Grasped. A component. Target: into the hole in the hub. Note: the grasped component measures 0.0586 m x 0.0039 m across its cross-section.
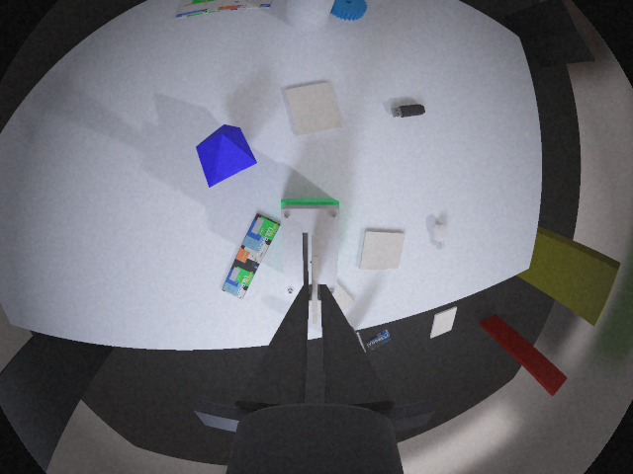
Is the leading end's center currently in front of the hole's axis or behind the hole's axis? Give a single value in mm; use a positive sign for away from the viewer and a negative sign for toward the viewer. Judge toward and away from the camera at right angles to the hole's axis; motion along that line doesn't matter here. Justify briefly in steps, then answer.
Leading end at (313, 264), hole at (305, 262)
Gap along the axis ≈ 5.0 mm
Pushed straight in, it lands at (313, 262)
Its miss has a component of 0.3 px away from the viewer
Scale that way ≈ 0.94 px/mm
Offset = 0.3 / 0.94 = 0.3 mm
So: +0.3
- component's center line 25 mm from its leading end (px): (314, 276)
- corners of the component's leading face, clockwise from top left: (311, 234), (315, 234), (315, 290), (311, 290)
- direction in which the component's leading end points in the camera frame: [-0.02, -0.32, 0.95]
